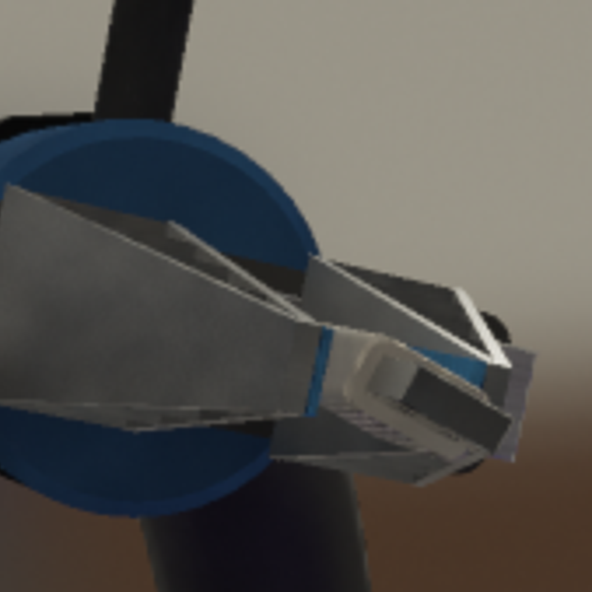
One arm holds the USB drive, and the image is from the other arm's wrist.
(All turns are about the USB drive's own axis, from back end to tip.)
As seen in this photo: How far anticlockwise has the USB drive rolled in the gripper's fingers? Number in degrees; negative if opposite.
-17

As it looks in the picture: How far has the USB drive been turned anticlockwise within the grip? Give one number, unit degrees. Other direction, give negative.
-17

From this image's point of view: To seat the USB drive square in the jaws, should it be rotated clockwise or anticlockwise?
Anticlockwise
